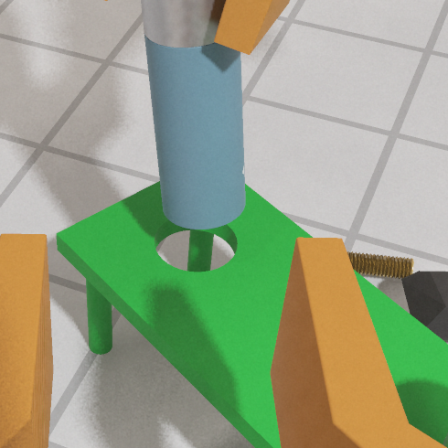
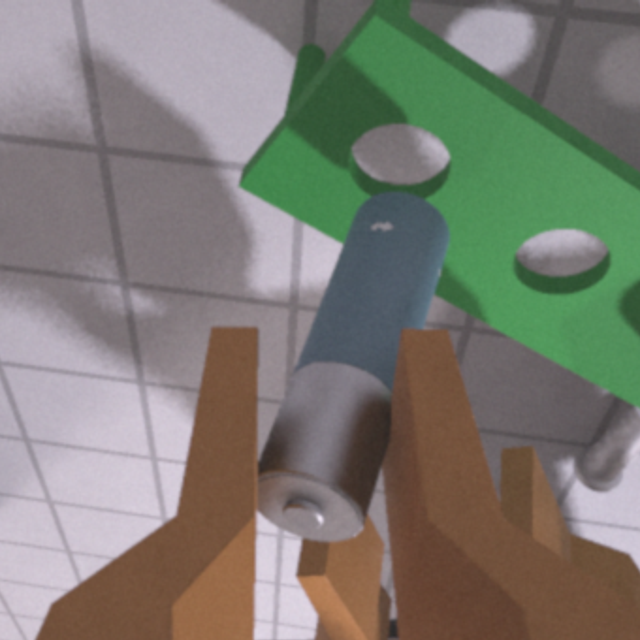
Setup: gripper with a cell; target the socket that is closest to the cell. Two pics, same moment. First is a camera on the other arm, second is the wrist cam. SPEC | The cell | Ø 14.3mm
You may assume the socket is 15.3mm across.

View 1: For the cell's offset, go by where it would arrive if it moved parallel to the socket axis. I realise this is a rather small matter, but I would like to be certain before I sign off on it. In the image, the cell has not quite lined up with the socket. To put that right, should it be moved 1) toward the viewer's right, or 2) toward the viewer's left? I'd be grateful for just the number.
2
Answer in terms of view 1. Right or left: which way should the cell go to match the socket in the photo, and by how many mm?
Left, 1 mm
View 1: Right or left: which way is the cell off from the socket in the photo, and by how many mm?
Right, 1 mm
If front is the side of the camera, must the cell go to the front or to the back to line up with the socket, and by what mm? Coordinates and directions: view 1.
To the back, 2 mm.
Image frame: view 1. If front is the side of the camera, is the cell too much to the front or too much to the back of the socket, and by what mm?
Too much to the front, 2 mm.
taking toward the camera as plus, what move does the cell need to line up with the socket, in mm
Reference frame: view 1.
-2 mm
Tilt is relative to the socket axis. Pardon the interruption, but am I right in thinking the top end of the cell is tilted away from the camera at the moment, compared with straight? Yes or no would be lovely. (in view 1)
Yes
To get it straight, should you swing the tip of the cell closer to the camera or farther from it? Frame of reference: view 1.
farther
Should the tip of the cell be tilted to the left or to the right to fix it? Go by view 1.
The tip should be tilted to the left.
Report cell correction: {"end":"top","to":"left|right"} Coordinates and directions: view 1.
{"end":"top","to":"right"}
